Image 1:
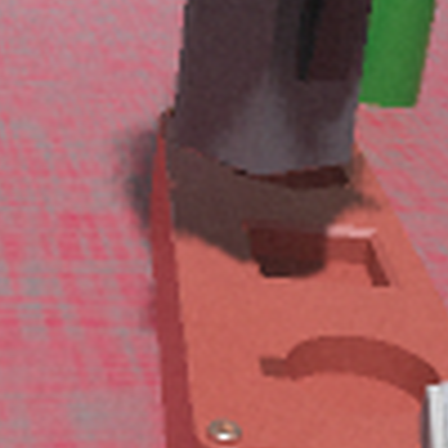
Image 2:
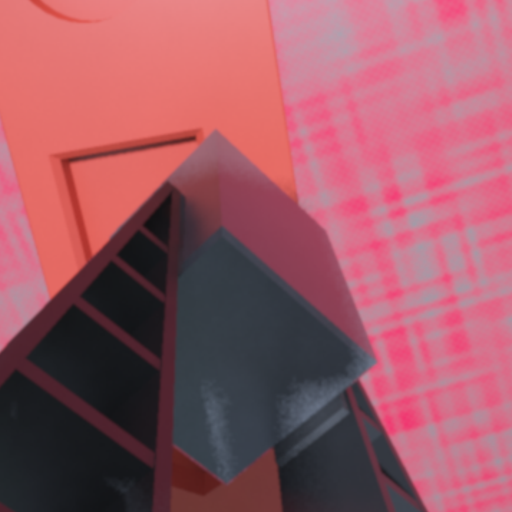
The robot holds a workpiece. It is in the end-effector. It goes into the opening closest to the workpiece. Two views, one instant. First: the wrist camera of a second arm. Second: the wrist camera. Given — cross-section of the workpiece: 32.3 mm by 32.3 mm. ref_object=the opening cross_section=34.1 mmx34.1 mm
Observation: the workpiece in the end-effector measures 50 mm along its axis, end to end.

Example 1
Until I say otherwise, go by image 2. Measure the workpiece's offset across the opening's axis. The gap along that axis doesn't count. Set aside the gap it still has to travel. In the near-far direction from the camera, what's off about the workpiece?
It's too near the camera.

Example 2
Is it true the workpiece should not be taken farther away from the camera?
No

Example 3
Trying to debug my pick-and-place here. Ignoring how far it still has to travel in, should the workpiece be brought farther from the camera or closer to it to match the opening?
Farther

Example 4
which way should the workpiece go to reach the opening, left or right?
left

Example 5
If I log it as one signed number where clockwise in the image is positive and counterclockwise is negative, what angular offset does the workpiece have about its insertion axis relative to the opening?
-36°

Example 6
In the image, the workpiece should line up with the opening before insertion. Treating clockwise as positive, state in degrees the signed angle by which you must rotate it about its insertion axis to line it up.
+36°

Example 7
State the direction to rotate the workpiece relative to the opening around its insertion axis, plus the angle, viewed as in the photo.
clockwise, 36°

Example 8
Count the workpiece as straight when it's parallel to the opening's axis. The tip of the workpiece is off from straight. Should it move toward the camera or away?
away

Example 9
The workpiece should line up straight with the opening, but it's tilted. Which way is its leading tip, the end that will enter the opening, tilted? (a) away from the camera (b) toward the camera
b

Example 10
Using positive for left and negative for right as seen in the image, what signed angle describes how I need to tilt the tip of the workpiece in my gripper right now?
-2°
